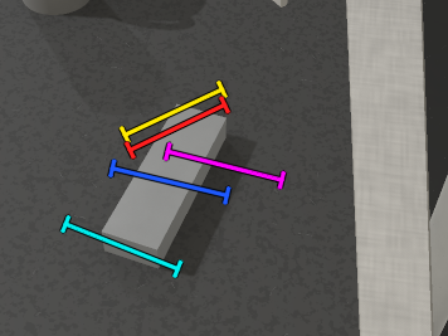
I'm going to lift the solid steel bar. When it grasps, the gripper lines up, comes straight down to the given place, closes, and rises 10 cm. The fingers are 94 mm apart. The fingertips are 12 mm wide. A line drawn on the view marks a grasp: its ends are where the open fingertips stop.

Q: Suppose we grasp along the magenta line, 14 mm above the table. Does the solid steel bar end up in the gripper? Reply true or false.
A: false
